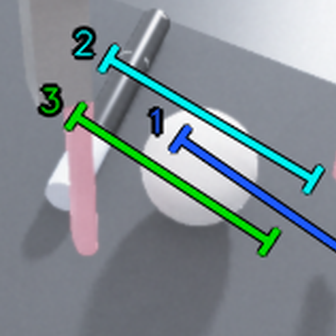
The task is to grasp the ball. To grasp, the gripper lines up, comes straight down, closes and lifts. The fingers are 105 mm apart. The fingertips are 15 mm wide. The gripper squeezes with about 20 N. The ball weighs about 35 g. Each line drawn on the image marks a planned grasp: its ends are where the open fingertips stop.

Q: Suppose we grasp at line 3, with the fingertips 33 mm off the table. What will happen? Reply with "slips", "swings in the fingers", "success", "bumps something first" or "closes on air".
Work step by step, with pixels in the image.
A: Open fingertips: (75, 116) and (269, 241)
Way in: clear.
The fingers overlap it by 10 mm from their tips.
They meet a corner or a slope.
That's too steep for friction to hold.
Answer: slips
